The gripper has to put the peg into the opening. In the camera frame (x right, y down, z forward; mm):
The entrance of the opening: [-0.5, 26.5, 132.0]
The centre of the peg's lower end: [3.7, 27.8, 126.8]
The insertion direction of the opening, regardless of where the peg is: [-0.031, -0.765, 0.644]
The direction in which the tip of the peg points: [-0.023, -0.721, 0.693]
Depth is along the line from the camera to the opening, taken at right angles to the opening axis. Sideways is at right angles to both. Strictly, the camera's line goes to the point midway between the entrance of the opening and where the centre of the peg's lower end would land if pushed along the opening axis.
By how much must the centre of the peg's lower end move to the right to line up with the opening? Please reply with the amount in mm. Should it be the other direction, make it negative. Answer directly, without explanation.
-4
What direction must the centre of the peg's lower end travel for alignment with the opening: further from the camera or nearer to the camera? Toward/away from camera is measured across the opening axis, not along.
Further
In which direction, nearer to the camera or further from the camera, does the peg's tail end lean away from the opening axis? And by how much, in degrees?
Nearer, 4 degrees
